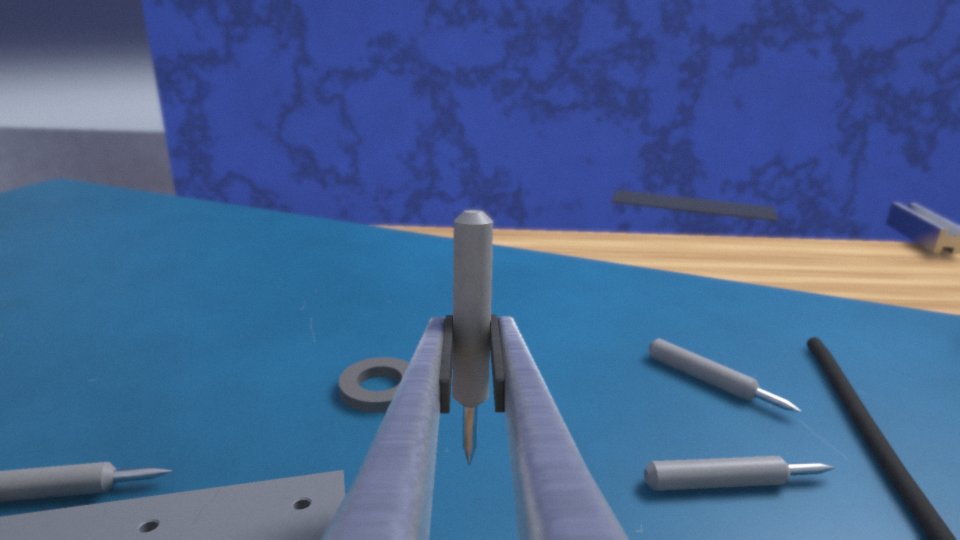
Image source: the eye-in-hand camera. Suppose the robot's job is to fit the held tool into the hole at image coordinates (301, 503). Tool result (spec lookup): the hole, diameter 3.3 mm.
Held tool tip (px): (469, 464)
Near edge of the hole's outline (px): (300, 508)
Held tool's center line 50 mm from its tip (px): (473, 222)
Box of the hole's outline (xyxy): [293, 498, 309, 508]
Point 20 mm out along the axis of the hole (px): (292, 415)
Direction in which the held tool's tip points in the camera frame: [-0.02, 0.97, 0.23]
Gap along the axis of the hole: 7.5 mm
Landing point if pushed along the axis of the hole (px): (469, 496)
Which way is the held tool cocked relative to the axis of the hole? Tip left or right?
Left
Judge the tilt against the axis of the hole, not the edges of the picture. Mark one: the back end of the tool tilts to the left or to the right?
right
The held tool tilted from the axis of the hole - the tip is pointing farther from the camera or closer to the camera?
Closer
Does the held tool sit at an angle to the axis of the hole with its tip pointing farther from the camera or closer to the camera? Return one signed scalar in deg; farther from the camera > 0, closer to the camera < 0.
-2
